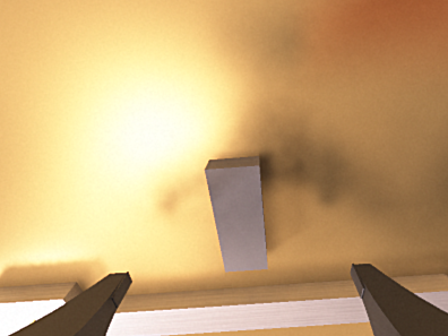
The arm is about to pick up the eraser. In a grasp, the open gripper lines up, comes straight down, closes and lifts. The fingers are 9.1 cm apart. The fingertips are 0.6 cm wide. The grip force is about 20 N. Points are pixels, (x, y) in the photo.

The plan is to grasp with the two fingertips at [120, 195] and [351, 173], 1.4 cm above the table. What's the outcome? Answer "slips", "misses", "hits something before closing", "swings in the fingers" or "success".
misses
